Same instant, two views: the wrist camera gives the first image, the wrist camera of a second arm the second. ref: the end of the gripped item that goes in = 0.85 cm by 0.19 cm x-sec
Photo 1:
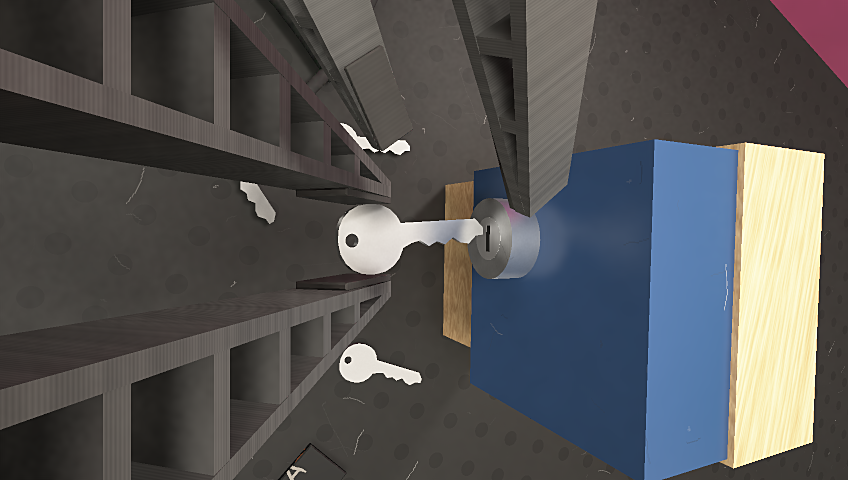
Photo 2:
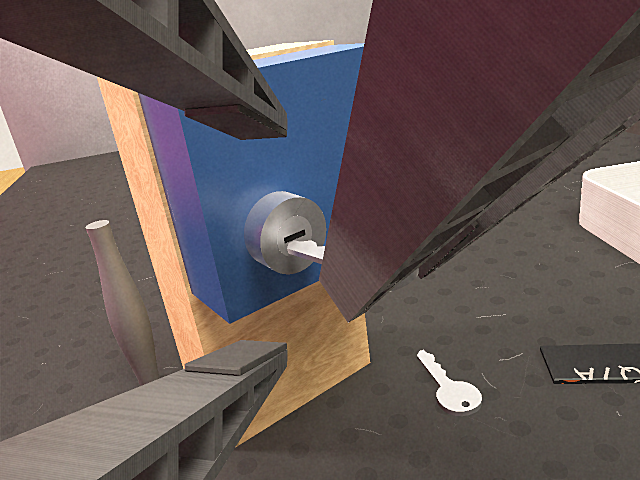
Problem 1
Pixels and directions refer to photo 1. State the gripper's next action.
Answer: Swing the gripped item's rear end 3.9 deg up in the image and 3.5 deg farther from the camera, pivoting on its leading end. Twist it 2.0 deg clockwise, as seen from its rear end. Move the gripped item 2.6 mm down in the image and 1.4 mm closer to the camera. Then guide it straight in.
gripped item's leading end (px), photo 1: [481, 230]
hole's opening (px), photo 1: [487, 238]
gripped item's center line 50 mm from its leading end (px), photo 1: [339, 241]
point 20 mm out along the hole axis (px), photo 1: [435, 238]
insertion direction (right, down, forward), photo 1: [0.90, 0.00, 0.43]
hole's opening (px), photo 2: [294, 236]
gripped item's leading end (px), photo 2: [292, 244]
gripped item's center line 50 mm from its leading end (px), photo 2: [405, 277]
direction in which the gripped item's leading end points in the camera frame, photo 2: [-0.64, -0.17, 0.75]
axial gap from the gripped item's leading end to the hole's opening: 1.8 mm
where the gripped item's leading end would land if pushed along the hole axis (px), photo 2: [289, 242]
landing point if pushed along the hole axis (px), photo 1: [485, 230]
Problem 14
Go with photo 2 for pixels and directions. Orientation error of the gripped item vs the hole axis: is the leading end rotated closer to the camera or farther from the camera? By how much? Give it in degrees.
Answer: closer, 0.6 deg
